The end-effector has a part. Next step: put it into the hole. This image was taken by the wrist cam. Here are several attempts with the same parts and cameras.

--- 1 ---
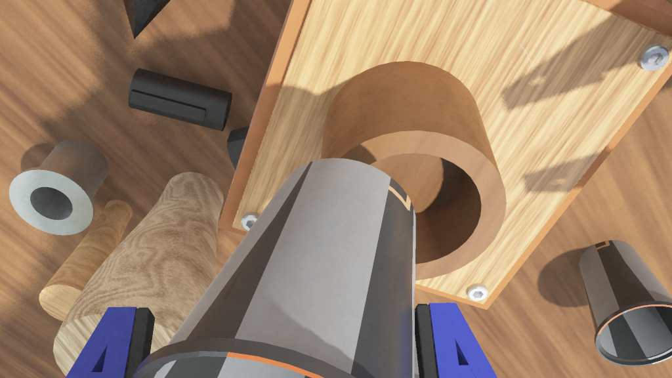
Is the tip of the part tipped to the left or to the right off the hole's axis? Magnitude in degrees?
11° right
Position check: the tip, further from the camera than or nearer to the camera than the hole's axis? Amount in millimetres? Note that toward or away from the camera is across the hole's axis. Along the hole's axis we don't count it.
10.4 mm nearer
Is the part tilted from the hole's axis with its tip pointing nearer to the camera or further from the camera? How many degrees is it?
2° nearer
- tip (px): (345, 215)

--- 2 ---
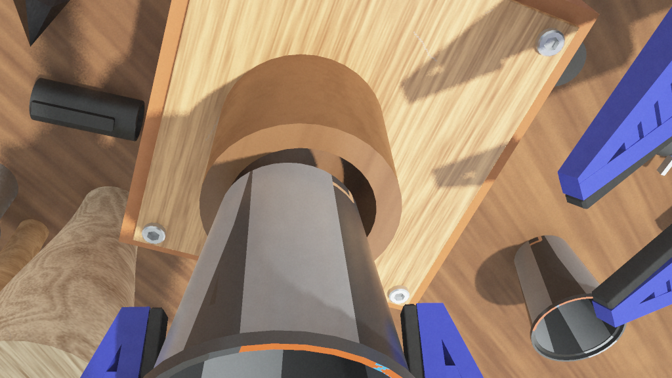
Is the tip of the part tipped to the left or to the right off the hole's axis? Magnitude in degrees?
0°
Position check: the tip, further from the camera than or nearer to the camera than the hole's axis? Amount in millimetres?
2.2 mm nearer
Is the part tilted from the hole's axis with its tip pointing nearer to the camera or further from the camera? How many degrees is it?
0°
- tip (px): (289, 221)

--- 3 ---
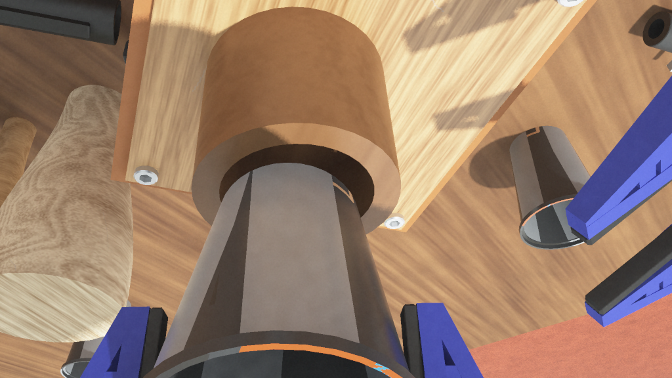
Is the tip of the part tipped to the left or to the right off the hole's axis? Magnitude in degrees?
1° right
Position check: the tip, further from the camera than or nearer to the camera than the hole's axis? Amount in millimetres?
1.0 mm further
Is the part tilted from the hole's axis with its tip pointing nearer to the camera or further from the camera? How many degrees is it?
17° further
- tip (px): (289, 221)

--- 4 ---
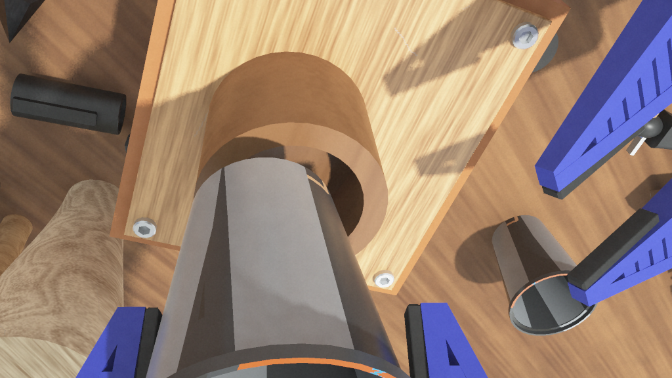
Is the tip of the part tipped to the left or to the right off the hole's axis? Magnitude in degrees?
3° left
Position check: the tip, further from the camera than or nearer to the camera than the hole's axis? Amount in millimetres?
6.6 mm nearer
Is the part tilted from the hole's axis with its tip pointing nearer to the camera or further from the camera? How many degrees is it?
2° nearer
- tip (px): (263, 214)

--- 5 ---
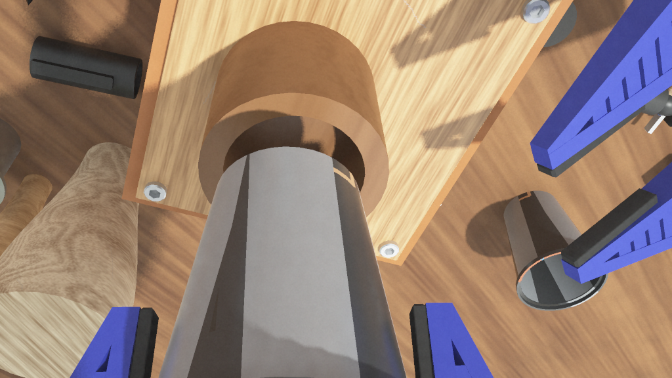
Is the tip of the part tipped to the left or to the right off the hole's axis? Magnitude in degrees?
0°
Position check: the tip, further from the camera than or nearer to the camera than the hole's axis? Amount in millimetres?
7.1 mm nearer
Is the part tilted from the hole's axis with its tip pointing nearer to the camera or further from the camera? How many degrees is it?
6° nearer
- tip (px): (288, 199)

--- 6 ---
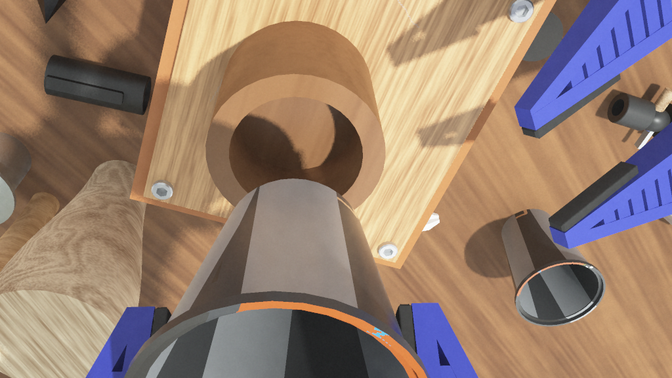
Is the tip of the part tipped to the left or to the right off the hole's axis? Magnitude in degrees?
2° right
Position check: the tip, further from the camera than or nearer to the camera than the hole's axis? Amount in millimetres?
3.6 mm further
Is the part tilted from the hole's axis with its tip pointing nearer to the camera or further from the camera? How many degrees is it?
9° further
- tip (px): (294, 241)
